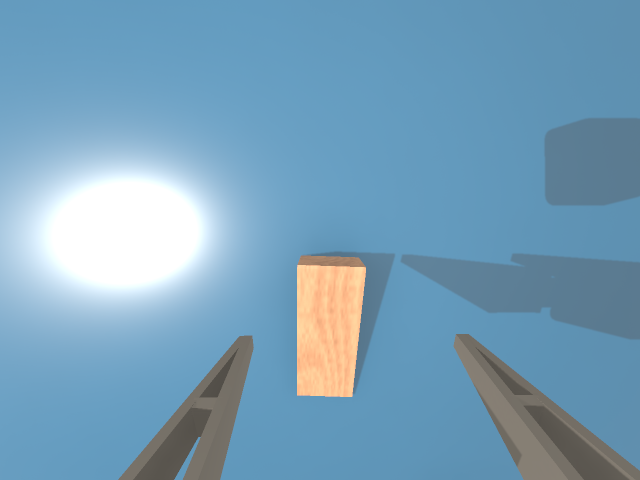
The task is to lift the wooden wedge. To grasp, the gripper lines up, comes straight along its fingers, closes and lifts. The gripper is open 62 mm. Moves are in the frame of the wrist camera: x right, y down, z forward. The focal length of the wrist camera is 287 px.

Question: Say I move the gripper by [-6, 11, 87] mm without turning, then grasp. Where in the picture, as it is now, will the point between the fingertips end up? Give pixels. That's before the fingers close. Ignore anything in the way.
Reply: [326, 309]

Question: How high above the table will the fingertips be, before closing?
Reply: 15 mm

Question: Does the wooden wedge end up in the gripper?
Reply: Yes.

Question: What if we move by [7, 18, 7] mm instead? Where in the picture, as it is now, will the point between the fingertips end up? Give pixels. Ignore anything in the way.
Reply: [371, 386]

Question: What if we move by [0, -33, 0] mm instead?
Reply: [353, 234]
